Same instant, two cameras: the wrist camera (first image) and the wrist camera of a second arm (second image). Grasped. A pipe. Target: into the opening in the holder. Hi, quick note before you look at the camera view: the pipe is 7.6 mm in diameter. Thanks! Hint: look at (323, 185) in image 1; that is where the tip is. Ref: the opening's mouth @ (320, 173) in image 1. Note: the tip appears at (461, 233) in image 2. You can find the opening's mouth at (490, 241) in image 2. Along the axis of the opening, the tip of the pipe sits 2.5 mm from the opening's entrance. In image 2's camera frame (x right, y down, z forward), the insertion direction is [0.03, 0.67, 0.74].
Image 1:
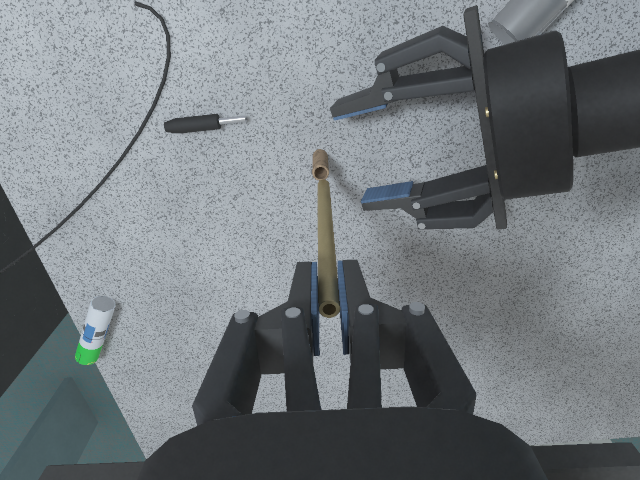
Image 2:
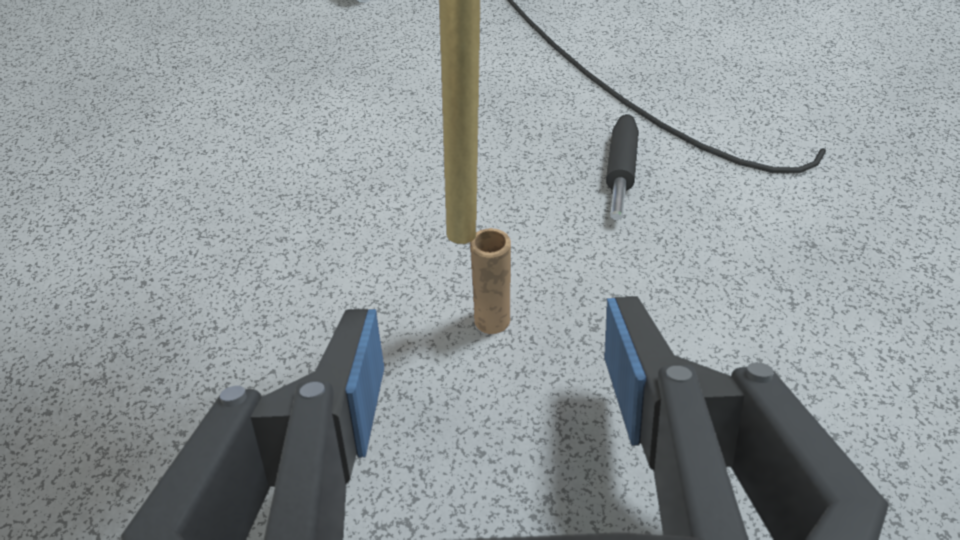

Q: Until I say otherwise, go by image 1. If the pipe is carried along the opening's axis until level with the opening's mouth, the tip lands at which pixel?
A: (323, 183)

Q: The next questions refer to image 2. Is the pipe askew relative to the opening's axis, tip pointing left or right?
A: left

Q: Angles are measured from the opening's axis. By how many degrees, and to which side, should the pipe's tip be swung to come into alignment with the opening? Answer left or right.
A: 3 degrees, right

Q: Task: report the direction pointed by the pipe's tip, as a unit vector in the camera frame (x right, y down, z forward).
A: [-0.02, 0.66, 0.75]

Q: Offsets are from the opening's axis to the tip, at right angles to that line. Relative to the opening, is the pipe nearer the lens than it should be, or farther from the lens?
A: Farther

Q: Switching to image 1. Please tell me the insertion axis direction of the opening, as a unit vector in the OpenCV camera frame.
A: [-0.01, -0.49, 0.87]

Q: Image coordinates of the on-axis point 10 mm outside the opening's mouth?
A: (320, 179)

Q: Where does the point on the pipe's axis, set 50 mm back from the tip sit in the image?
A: (325, 217)

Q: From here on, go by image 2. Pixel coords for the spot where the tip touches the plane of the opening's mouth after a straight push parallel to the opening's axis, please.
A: (461, 240)

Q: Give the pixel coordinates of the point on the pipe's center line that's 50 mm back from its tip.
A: (460, 50)

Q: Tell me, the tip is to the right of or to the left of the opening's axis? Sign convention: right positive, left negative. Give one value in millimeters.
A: -7

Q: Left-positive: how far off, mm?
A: 7 mm

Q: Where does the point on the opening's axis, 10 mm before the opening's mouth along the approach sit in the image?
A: (489, 212)
